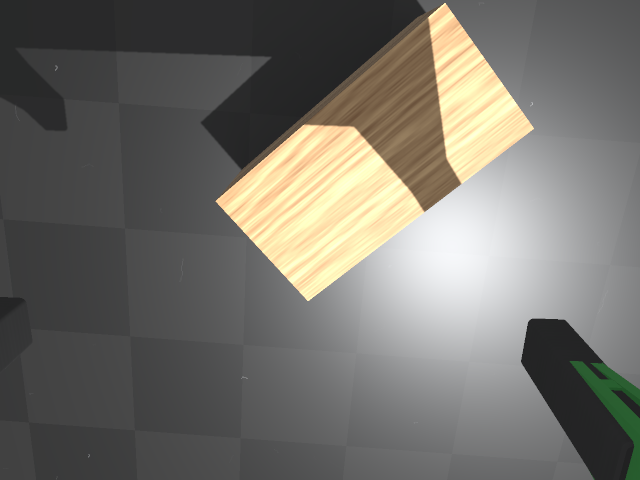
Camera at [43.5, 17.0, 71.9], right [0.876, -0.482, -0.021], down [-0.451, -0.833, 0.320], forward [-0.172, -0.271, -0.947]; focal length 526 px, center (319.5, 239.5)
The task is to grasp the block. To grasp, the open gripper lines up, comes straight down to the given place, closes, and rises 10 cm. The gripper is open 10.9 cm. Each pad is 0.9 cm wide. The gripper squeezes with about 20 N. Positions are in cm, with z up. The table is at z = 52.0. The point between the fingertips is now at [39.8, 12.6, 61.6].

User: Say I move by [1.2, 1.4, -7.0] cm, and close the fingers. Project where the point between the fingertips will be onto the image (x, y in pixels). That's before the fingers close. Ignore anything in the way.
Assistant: [306, 184]

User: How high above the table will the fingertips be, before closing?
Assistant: 2.6 cm

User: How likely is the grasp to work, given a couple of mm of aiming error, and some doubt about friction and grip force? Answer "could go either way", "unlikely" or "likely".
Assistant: could go either way
